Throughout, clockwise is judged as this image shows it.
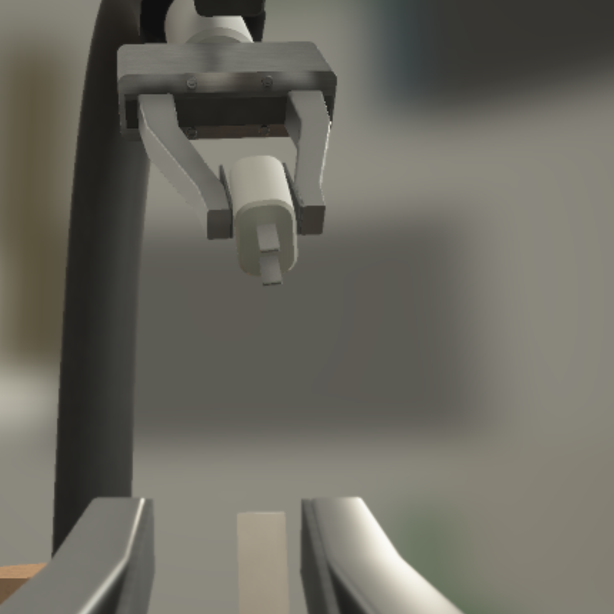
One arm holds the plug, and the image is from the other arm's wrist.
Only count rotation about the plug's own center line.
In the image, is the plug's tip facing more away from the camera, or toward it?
Toward

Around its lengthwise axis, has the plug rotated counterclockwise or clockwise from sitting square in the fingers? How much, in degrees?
Counterclockwise, 7°

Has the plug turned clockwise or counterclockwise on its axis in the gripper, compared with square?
Counterclockwise
